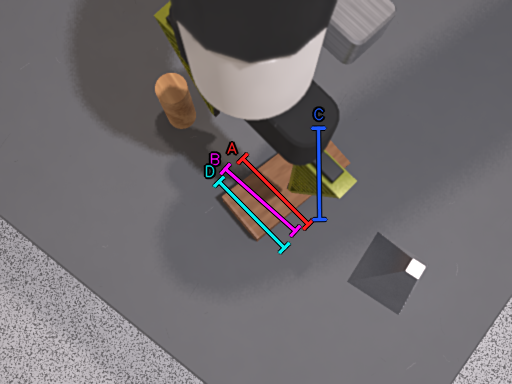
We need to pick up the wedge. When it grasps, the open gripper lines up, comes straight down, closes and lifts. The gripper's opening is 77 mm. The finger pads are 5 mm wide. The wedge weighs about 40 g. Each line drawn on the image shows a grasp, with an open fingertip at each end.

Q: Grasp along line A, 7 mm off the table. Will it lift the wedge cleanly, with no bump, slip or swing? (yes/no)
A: yes
